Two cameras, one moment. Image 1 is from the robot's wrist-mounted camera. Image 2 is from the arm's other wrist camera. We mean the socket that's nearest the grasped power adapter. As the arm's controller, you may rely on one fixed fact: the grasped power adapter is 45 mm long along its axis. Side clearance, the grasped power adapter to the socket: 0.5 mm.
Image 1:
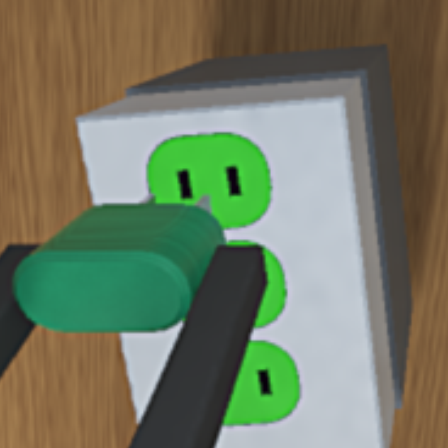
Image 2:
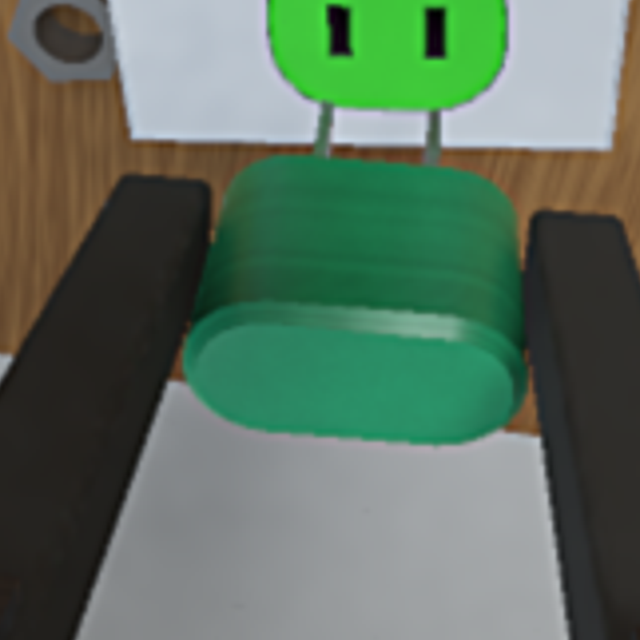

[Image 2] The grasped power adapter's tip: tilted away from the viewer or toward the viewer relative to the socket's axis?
Away

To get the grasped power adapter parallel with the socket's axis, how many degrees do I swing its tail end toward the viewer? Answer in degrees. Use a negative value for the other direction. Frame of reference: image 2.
-4
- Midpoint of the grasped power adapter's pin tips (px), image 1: (181, 206)
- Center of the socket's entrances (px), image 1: (209, 182)
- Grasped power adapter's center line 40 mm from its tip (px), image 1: (110, 283)
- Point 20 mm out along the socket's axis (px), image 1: (184, 205)
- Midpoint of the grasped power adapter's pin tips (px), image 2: (379, 126)
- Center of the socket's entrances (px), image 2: (387, 32)
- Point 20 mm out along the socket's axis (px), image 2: (378, 119)
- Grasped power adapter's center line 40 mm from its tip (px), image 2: (358, 349)
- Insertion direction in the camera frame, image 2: [0.04, -0.63, 0.78]
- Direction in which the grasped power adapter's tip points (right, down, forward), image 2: [0.04, -0.57, 0.82]
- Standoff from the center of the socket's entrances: 21.2 mm
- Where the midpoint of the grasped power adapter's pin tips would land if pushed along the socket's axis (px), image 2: (389, 33)
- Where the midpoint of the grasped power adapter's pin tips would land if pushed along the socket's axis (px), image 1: (208, 182)

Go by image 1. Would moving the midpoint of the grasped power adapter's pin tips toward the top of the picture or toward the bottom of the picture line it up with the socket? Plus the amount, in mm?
Down, 0.1 mm
